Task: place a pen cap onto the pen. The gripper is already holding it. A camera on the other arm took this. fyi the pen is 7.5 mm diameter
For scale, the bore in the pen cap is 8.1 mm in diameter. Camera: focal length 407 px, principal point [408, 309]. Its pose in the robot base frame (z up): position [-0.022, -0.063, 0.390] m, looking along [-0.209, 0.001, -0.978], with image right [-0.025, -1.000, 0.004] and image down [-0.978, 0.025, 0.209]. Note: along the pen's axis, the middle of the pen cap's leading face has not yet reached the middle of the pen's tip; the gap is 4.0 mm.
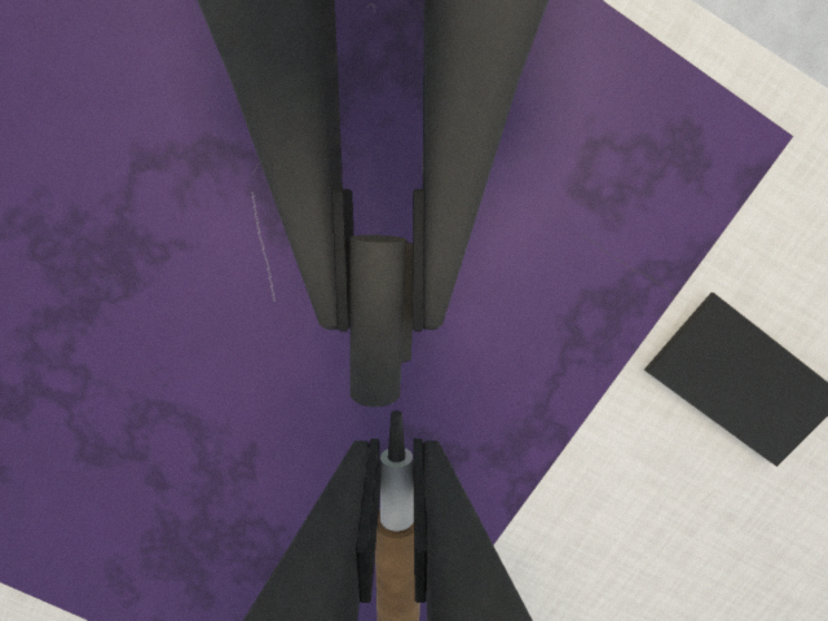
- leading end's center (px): [375, 394]
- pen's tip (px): [396, 413]
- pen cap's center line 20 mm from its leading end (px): [377, 298]
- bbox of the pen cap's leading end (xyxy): [349, 383, 399, 407]
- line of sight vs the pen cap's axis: 60.9°
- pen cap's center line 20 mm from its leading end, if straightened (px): [372, 297]
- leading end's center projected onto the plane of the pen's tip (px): [375, 412]
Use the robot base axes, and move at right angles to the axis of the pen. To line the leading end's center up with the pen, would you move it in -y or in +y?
-y
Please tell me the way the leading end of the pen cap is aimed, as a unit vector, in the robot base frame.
[-0.99, 0.07, -0.09]
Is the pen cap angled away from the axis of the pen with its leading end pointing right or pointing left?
left
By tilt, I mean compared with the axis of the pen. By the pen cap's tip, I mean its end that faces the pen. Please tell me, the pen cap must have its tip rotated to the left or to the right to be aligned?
To the right.
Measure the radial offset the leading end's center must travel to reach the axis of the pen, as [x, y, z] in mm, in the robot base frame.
[-0.1, -4.2, 0.2]
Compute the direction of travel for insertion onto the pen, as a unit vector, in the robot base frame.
[-1.00, 0.02, -0.07]
